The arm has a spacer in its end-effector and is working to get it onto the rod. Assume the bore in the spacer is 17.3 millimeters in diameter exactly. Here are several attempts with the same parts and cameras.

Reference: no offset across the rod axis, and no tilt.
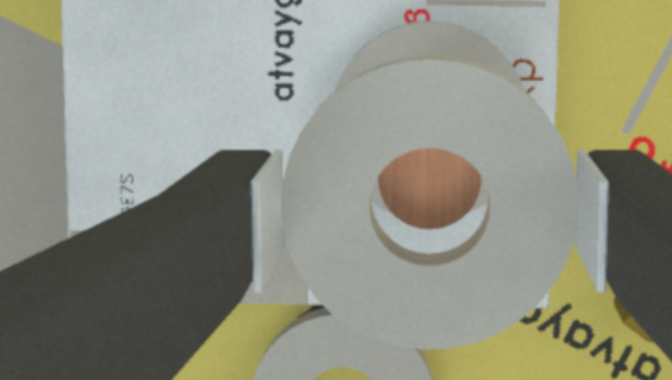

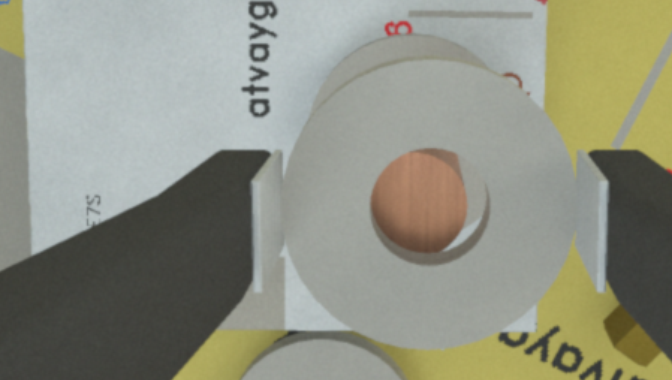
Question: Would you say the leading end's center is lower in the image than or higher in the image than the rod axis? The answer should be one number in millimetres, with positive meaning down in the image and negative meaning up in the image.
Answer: -2

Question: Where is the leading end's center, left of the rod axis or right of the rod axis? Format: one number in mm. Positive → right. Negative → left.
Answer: 2

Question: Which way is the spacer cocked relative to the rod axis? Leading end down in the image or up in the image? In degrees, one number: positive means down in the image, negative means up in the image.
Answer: 0.0

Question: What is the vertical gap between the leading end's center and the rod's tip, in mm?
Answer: 2 mm

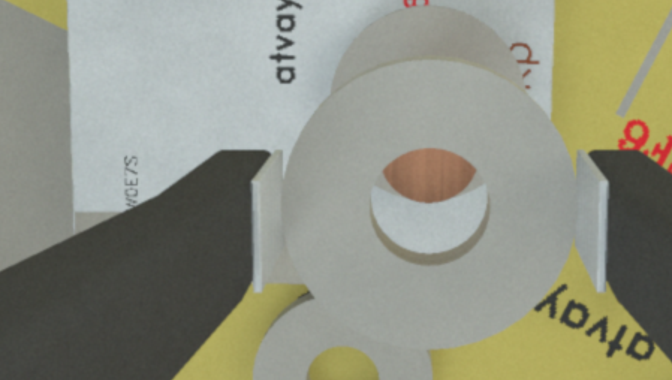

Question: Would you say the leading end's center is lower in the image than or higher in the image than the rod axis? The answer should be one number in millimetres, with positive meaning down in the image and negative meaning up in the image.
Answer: 3

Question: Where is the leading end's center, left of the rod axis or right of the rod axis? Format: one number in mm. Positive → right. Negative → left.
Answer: 0

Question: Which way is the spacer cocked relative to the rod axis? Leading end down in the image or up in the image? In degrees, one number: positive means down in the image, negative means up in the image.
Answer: 0.0

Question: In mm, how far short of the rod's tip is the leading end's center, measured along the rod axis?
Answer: Hard to tell from nearly end-on: roughly 10 to 27 mm. A look from the side would settle it.
